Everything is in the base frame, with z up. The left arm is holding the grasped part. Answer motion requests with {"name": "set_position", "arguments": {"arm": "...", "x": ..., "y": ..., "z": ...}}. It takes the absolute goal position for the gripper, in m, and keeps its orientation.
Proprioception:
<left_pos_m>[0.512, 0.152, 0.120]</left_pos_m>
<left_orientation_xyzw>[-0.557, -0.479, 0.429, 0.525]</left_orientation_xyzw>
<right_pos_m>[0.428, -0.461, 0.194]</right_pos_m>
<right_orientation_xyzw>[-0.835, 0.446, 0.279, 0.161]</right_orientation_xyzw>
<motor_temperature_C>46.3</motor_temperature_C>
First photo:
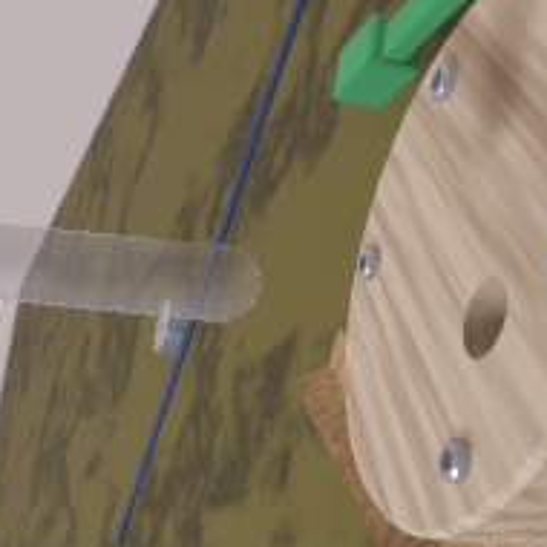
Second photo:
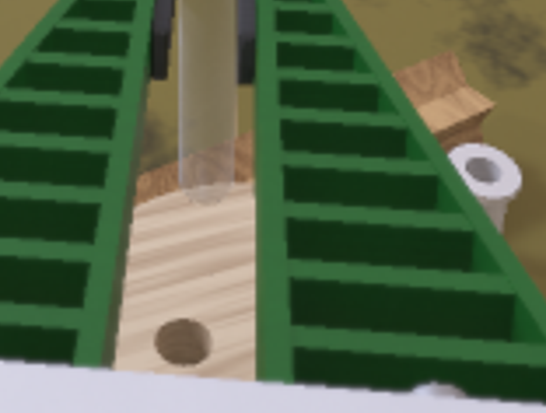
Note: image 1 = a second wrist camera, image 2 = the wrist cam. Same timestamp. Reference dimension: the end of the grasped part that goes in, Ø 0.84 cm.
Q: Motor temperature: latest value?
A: 46.3 C
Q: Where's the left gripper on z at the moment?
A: 0.120 m
